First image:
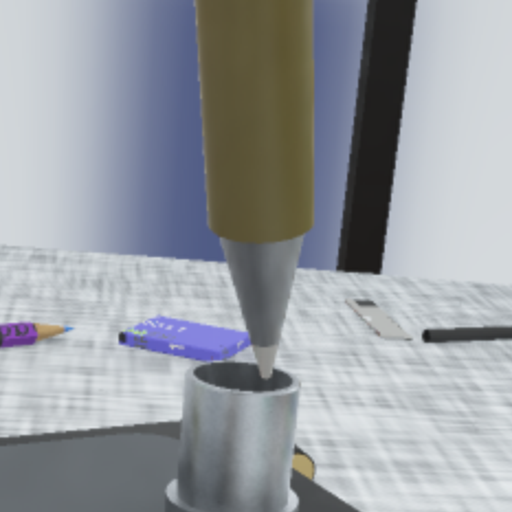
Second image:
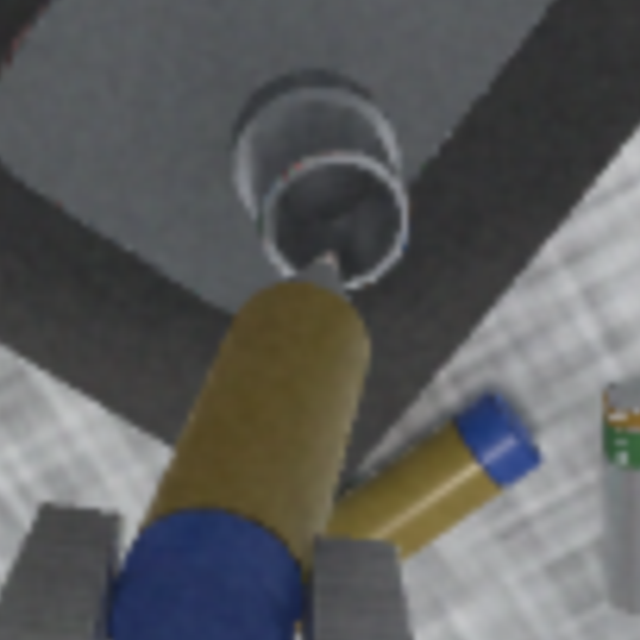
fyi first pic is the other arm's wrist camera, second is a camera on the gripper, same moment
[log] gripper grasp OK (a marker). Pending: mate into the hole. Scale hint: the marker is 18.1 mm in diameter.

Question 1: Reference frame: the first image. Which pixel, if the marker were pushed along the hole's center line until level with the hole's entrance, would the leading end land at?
(265, 382)
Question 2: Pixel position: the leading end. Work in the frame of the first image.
(266, 376)
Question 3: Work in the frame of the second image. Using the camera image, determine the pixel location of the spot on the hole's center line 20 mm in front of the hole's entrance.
(356, 282)
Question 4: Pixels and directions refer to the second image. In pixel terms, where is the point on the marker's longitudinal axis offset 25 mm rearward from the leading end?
(304, 331)
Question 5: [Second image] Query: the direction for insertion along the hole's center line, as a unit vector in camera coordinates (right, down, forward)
[-0.08, -0.27, 0.96]
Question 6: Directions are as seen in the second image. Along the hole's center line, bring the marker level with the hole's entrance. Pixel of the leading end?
(328, 255)
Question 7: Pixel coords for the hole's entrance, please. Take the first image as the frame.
(243, 376)
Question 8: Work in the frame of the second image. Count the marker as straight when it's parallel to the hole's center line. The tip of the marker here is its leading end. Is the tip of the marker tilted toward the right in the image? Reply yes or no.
yes
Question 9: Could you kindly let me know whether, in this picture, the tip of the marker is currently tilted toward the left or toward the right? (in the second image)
The tip is tilted toward the right.
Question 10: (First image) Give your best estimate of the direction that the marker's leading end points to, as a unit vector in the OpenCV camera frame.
[0.01, 0.82, 0.58]
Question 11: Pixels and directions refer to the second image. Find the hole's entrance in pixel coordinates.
(336, 224)
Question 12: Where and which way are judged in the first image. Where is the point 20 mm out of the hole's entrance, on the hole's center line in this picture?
(253, 269)
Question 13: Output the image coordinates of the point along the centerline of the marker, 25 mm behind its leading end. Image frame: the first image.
(262, 249)
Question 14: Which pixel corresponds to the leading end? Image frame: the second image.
(329, 259)
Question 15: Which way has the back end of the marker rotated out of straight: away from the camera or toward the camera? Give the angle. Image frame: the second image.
Toward the camera, 6°
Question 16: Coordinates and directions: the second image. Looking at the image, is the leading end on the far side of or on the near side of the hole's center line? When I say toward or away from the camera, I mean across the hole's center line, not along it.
far side
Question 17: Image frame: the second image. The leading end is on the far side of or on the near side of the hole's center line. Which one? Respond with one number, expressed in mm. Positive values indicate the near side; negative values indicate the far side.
-4.3
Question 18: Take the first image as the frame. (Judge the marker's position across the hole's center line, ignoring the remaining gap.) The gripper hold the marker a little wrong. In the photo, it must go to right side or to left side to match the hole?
Left side
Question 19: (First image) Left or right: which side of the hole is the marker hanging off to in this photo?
right
